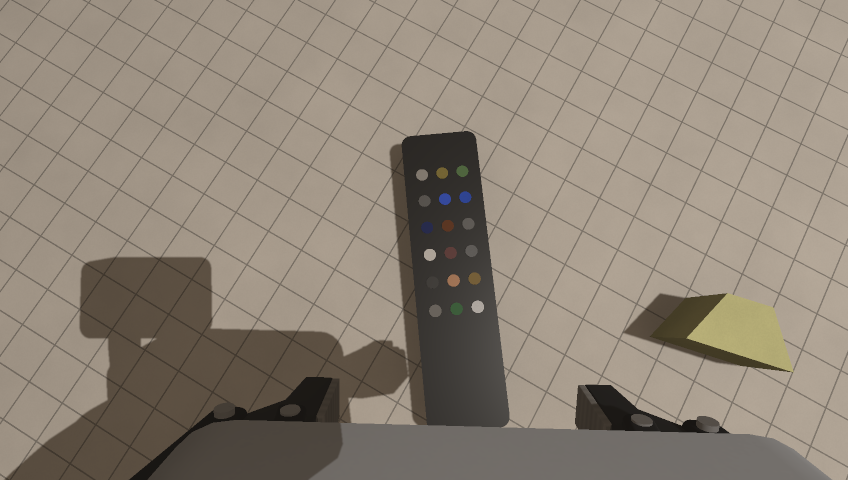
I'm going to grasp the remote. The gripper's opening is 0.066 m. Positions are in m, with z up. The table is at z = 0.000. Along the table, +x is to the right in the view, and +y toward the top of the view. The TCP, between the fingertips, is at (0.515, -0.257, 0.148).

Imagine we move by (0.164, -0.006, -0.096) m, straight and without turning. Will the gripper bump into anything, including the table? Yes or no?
No
